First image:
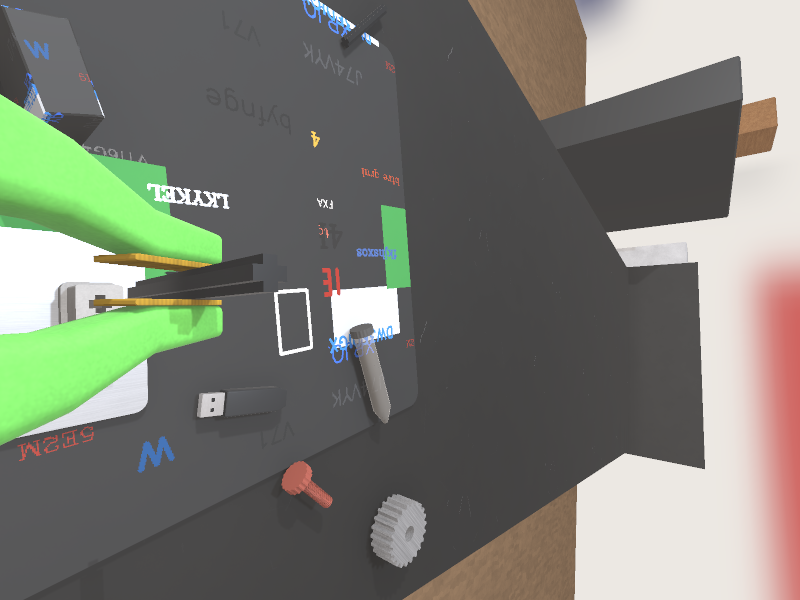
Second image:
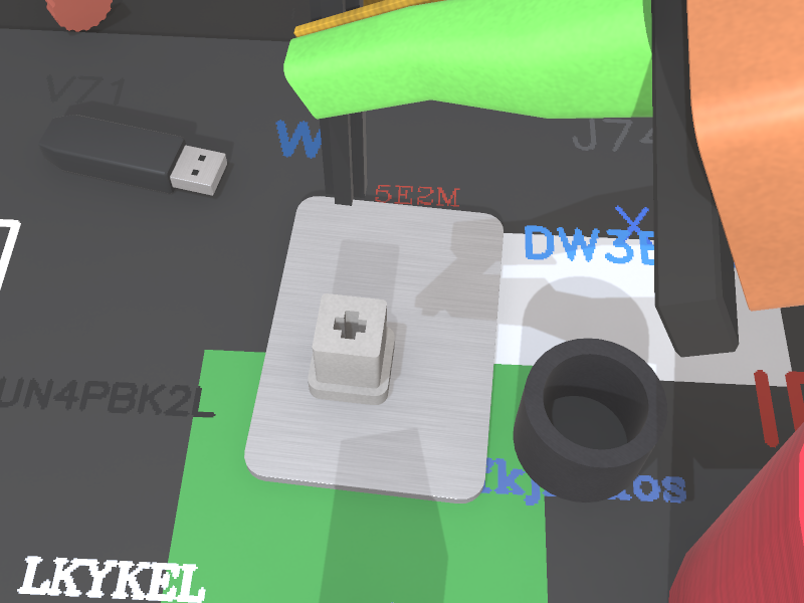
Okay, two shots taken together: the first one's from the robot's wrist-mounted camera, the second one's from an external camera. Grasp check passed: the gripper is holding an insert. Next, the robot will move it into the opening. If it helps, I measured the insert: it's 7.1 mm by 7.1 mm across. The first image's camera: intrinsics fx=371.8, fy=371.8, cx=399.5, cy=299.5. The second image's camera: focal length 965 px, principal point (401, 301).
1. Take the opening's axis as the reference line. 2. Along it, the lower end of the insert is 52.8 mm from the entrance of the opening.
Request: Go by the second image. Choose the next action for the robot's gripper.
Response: Shift the insert 0.7 mm to the left and 2.3 mm away from the viewer. Then guide it straight in.

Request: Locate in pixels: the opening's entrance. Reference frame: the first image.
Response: (100, 303)

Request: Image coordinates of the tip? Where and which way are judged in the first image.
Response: (141, 293)

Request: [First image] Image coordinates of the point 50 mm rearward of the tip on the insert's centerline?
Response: (215, 281)

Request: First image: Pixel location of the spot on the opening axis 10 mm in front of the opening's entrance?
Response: (107, 303)

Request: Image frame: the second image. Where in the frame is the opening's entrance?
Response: (350, 324)

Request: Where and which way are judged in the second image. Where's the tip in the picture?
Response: (346, 189)

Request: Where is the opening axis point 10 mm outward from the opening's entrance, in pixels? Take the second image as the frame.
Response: (348, 302)

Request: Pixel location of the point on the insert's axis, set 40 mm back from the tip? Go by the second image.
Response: (337, 21)

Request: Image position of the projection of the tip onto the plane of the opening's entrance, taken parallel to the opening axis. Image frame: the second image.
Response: (353, 333)

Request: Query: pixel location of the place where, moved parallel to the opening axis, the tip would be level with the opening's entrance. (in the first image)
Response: (96, 298)

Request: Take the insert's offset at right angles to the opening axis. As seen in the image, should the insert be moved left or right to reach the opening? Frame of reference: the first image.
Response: Right
